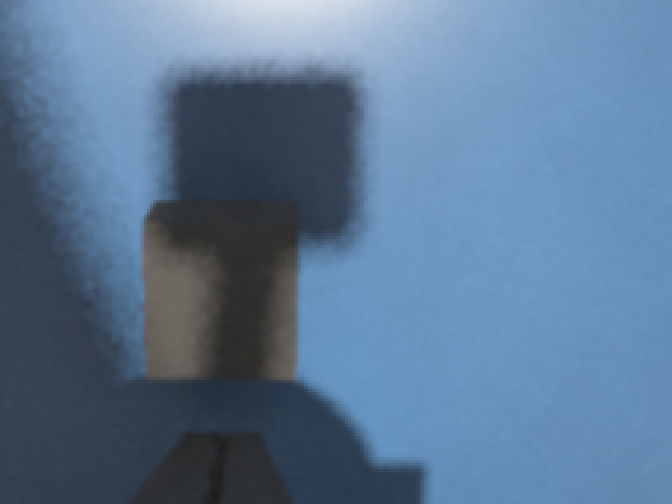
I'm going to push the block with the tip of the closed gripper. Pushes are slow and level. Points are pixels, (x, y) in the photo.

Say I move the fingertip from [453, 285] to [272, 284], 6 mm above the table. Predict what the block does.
It slides along with almost no turn.
